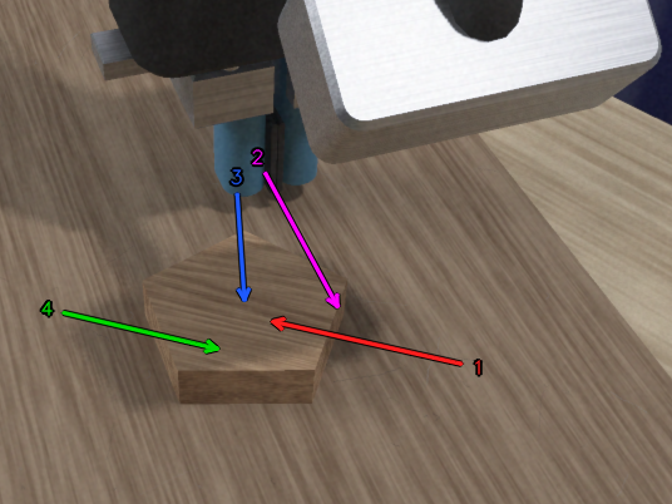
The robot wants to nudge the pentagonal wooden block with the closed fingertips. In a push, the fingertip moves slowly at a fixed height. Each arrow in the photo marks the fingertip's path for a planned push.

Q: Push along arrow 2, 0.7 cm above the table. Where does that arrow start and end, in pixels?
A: From (265, 173) to (337, 306)

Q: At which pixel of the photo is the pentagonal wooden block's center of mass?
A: (244, 320)

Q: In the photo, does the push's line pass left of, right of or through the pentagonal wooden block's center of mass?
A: Right of it

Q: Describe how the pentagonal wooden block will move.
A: It slides, and turns clockwise by about 25° (seen from above).
